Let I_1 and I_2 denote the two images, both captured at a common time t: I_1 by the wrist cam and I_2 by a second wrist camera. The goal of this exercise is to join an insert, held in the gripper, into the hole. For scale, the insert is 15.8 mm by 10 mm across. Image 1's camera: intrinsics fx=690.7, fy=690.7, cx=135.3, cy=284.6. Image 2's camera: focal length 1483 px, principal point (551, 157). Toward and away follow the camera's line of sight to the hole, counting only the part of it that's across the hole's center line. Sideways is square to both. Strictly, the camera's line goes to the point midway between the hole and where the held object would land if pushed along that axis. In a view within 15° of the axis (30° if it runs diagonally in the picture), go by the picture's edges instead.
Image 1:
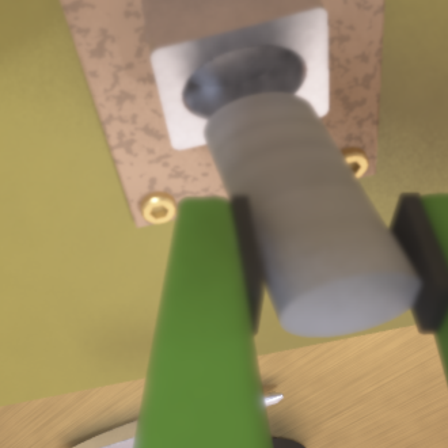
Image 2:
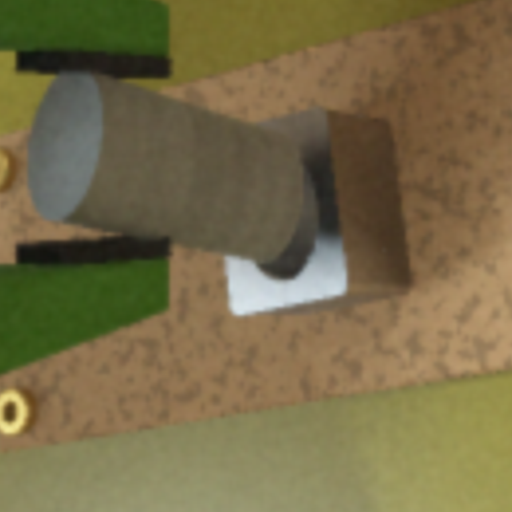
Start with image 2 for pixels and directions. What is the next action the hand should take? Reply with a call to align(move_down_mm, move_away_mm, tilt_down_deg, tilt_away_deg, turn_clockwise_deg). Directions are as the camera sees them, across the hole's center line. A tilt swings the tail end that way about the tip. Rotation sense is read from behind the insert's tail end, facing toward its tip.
align(1.6, 2.6, 5, -2, -12)
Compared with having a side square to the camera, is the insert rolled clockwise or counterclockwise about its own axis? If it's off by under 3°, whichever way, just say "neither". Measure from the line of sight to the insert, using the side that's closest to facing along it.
counterclockwise
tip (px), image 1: (259, 124)
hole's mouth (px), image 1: (243, 84)
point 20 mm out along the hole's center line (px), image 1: (274, 181)
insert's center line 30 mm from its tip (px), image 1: (341, 285)
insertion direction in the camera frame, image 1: [-0.08, -0.77, 0.63]
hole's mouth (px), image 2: (278, 211)
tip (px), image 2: (269, 197)
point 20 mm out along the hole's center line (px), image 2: (170, 200)
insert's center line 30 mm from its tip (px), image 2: (85, 148)
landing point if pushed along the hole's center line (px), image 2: (296, 200)
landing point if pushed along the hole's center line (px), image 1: (251, 100)
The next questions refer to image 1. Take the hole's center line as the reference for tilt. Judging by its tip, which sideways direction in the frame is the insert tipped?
Left
